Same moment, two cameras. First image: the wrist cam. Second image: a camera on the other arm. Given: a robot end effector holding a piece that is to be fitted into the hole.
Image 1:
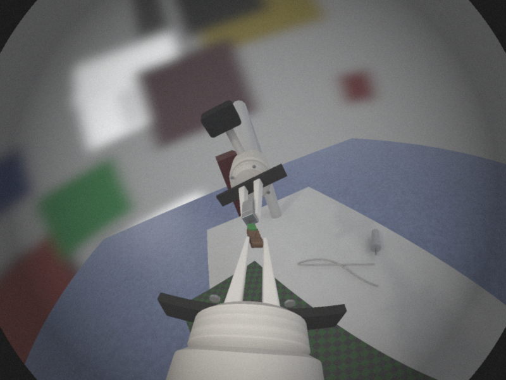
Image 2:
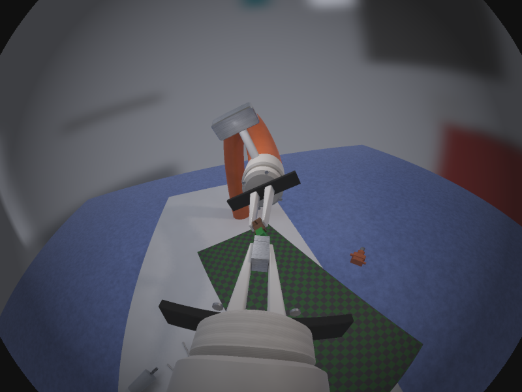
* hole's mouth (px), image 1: [250, 220]

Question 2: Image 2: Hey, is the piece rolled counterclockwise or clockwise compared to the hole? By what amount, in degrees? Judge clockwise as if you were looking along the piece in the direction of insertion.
Unclear from this view: probably between 66.0 deg clockwise and 31.0 deg clockwise. I'd look again from closer, or from another side.

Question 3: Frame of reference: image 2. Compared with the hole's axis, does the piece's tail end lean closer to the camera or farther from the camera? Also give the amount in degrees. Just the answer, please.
closer, 0.4 deg
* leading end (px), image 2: [262, 237]
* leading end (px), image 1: [250, 226]
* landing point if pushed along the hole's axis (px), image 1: [250, 221]
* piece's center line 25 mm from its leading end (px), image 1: [256, 242]
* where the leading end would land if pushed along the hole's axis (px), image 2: [261, 242]
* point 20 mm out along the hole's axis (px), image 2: [262, 229]
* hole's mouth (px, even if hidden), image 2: [261, 241]
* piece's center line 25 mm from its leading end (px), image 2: [257, 223]

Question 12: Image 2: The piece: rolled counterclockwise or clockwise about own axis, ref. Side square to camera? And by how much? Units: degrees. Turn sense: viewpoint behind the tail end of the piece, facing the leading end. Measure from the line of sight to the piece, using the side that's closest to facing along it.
Can't tell exactly from this view: somewhere between 34.0 deg clockwise and 0.0 deg. I'd look again from closer, or from another side.

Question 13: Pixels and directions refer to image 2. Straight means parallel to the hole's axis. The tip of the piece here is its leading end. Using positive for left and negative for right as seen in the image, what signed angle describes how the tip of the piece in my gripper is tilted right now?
-12.8°

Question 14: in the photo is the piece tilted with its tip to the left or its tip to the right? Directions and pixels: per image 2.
right

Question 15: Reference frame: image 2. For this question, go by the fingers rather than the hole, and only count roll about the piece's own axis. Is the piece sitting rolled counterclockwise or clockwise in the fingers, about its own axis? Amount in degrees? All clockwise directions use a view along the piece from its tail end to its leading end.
Can't tell exactly from this view: probably between 24.0 deg clockwise and 11.0 deg counterclockwise. A closer look or another angle would help.
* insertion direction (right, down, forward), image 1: [-0.01, -0.46, 0.89]
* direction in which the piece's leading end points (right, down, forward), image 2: [0.17, 0.37, -0.91]

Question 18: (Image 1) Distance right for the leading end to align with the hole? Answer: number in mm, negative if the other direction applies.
-0.7

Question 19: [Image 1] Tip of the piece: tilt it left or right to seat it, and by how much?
Right by 11.0°

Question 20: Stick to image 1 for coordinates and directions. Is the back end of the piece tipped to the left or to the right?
right
